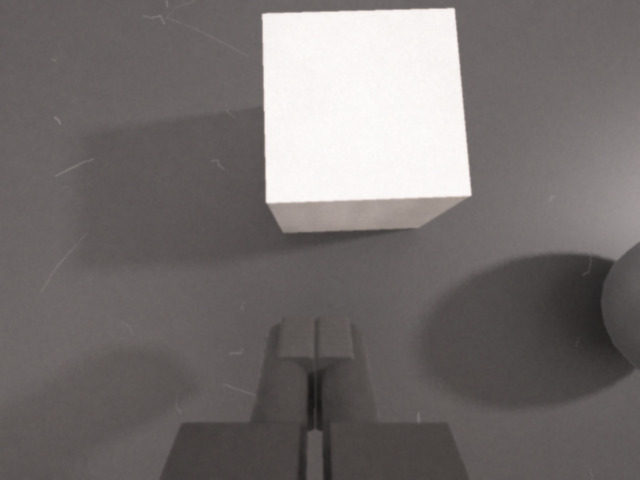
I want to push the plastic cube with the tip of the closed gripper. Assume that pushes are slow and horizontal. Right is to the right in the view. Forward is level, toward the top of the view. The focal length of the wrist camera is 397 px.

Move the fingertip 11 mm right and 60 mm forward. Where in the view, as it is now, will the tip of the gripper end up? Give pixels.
(348, 169)

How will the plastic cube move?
It slides along with almost no turn.
